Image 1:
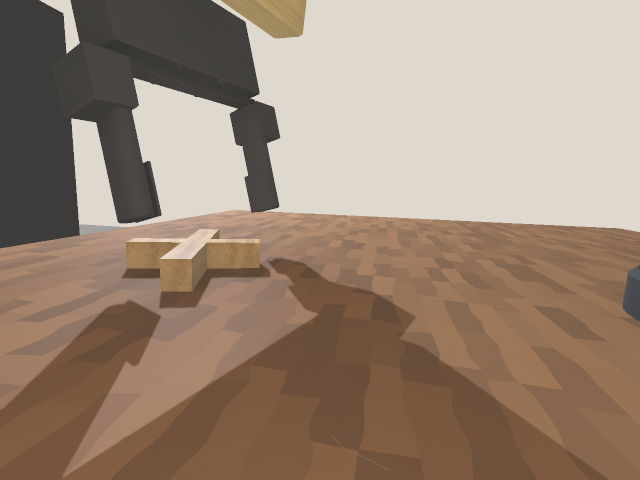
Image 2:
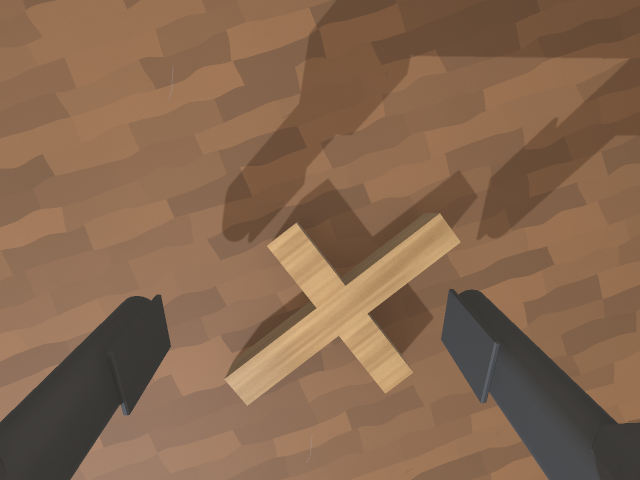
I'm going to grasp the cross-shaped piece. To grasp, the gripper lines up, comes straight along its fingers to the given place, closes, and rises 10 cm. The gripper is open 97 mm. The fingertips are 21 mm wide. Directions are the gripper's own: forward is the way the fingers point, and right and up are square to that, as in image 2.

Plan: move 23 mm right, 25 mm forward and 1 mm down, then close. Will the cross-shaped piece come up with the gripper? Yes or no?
Yes

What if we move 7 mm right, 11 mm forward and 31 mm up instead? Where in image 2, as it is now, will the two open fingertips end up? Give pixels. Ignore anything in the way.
(185, 226) and (463, 223)

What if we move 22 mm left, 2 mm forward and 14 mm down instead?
(113, 351) and (379, 344)

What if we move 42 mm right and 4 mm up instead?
(288, 307) and (561, 301)

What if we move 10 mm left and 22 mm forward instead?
(163, 289) and (398, 285)

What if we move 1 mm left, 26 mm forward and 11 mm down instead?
(193, 306) and (414, 301)

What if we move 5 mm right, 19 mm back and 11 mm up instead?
(152, 325) and (494, 317)
